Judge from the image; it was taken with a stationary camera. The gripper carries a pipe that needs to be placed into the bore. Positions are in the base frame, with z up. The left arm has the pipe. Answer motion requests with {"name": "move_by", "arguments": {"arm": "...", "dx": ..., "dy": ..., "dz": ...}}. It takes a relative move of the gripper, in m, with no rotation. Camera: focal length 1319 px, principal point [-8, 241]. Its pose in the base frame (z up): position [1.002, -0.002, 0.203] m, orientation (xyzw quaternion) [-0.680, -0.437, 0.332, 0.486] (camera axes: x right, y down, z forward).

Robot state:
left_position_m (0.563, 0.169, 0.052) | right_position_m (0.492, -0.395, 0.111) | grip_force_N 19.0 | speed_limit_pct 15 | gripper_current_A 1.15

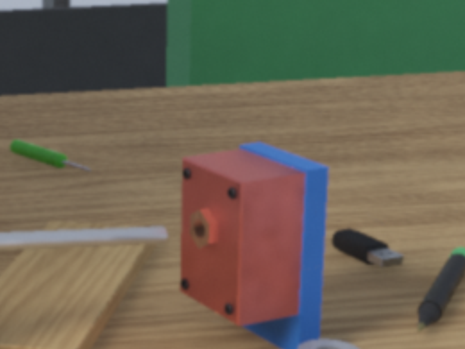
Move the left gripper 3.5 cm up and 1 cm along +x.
{"name": "move_by", "arguments": {"arm": "left", "dx": 0.010, "dy": 0.000, "dz": 0.035}}
